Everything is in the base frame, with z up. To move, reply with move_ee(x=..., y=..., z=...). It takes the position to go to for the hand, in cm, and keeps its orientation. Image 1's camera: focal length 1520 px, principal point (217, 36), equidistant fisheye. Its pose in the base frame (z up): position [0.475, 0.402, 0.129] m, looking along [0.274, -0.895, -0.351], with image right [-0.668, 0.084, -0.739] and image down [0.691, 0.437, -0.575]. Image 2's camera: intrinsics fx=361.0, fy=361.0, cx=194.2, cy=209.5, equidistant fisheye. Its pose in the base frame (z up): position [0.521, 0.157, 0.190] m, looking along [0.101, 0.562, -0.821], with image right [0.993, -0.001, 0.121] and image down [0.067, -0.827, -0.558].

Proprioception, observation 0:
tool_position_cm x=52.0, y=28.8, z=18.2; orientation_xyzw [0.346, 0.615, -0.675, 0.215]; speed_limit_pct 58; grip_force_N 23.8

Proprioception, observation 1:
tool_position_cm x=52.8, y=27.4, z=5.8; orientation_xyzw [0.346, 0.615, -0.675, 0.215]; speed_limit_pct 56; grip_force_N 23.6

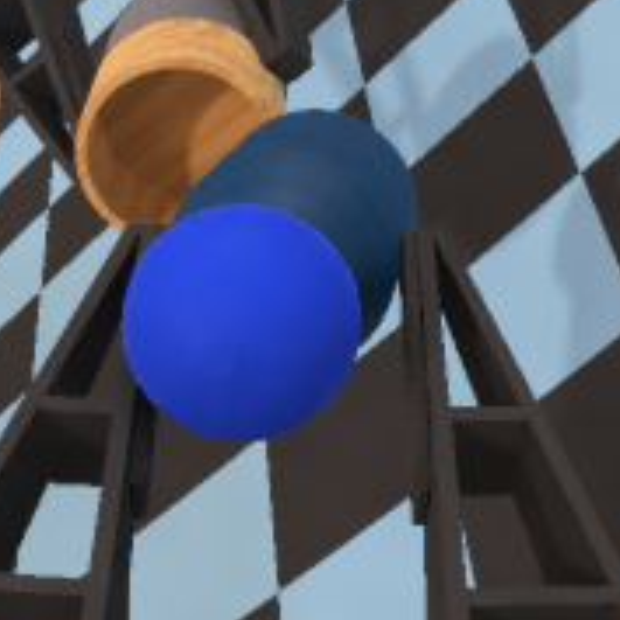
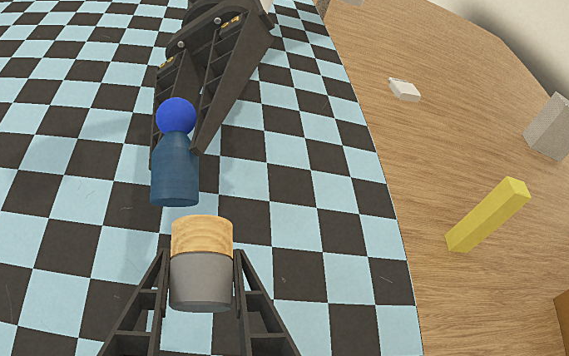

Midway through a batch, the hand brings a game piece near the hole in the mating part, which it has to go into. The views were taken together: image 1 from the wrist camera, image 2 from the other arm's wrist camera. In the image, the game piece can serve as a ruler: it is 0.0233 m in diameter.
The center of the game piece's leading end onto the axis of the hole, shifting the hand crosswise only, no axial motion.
move_ee(x=54.0, y=27.2, z=7.0)
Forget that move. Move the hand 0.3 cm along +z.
move_ee(x=52.8, y=27.4, z=6.1)
